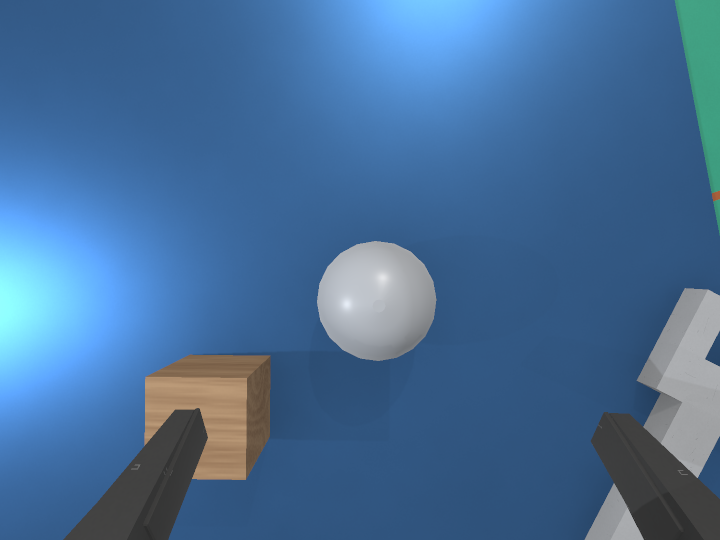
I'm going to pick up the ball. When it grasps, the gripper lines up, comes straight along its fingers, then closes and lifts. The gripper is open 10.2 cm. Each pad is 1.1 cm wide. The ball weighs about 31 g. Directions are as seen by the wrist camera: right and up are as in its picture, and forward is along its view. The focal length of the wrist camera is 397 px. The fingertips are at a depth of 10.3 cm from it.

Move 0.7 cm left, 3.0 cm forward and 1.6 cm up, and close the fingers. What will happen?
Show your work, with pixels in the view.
Open fingertips: (218, 341) and (522, 343)
Their height above the table: 4.5 cm
Way in: clear.
Between the pads: nothing. They close 0.2 cm short of it.
Answer: The fingers miss it, and close on air.
